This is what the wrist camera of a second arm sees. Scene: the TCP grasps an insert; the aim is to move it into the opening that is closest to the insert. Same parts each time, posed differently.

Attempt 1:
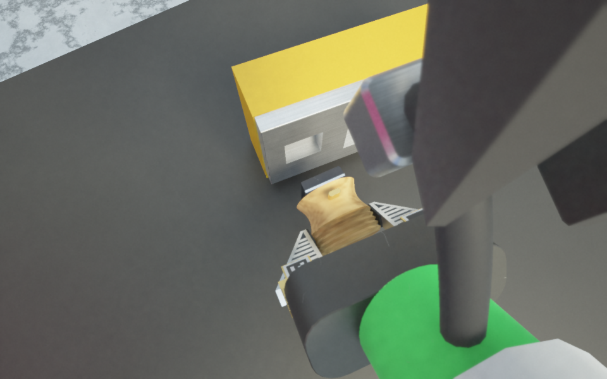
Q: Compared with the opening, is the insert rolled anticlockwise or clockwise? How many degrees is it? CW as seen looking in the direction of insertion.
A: 0°
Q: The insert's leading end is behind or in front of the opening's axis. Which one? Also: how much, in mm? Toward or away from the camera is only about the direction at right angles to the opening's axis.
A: 6.7 mm in front
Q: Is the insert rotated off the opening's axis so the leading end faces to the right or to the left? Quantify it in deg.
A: 3° left
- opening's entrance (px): [303, 148]

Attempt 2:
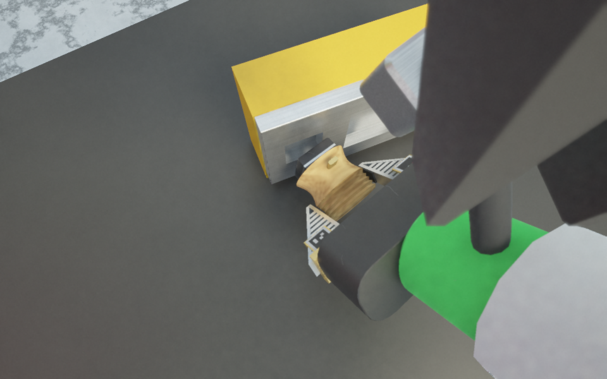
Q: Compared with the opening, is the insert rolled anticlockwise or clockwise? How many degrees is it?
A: 5° clockwise
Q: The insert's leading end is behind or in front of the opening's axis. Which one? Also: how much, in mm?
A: 1.1 mm behind
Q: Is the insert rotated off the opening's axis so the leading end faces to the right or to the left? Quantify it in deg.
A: 16° left
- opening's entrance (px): [303, 148]

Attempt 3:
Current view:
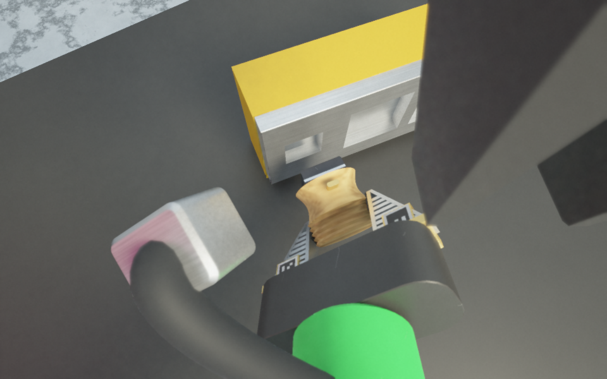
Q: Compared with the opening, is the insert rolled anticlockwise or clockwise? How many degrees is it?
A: 2° anticlockwise
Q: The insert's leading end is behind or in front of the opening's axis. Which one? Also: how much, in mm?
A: 10.4 mm in front
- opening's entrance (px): [303, 148]

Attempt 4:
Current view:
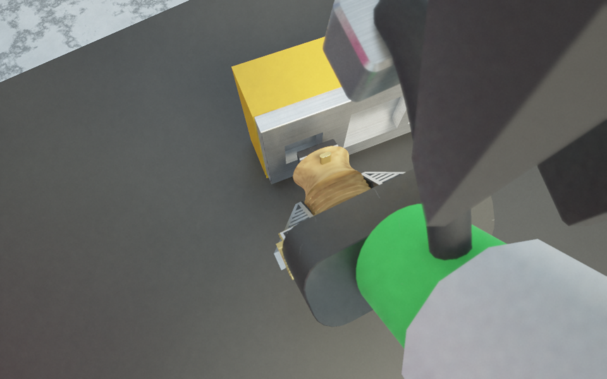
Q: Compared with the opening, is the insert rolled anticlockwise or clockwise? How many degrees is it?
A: 0°
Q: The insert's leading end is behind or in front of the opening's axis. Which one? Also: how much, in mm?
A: 1.1 mm behind
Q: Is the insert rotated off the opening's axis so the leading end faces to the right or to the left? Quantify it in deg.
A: 3° left
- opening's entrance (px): [303, 148]

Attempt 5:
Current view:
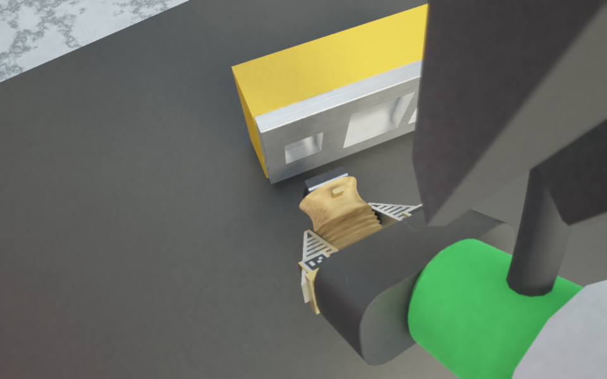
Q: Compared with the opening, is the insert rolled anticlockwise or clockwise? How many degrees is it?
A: 3° clockwise
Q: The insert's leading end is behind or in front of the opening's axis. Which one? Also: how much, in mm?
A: 3.4 mm in front
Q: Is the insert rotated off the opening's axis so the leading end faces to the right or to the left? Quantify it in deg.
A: 3° left
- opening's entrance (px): [303, 148]
